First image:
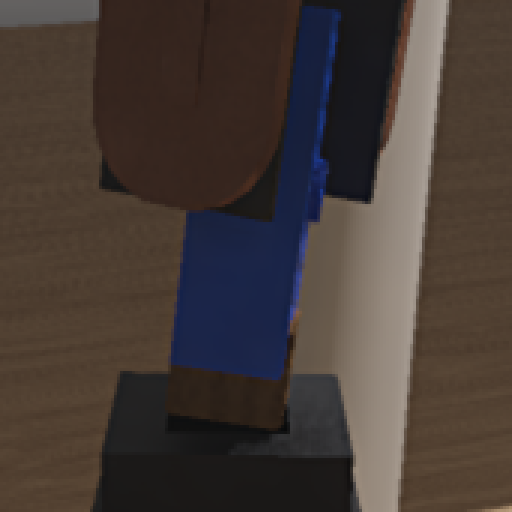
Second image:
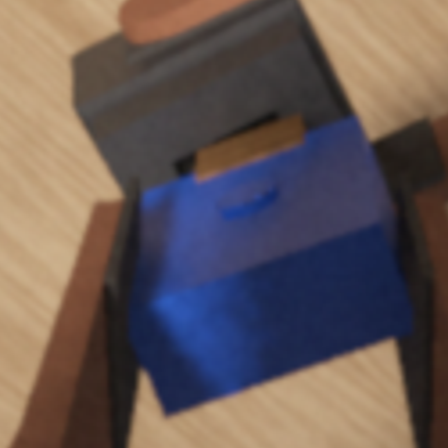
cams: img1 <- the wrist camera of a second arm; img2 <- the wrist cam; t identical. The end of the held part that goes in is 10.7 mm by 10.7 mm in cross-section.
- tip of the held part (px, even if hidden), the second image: [268, 179]
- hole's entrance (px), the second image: [249, 184]
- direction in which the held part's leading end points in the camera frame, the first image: [-0.13, 0.93, 0.35]
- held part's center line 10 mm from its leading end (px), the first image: [241, 302]
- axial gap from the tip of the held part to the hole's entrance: 1.1 mm
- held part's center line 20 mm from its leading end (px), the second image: [269, 250]
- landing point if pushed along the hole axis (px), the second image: [267, 175]
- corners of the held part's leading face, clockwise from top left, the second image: [201, 150], [299, 115], [334, 208], [238, 242]

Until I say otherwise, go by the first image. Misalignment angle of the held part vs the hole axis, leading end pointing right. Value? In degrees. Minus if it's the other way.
-6

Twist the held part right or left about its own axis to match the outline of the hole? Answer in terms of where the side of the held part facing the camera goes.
right

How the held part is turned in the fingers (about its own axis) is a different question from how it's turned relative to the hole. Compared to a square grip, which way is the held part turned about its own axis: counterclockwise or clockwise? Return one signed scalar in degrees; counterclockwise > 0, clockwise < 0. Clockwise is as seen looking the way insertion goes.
20
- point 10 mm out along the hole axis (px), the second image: [261, 224]
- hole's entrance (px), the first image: [228, 411]

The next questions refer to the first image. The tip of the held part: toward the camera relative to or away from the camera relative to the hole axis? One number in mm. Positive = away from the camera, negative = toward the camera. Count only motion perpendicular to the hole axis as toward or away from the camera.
-2.0
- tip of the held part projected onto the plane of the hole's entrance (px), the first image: [227, 418]
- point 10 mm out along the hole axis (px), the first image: [229, 309]
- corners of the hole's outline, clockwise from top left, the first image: [170, 390], [286, 391], [290, 433], [165, 431]
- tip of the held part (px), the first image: [228, 407]
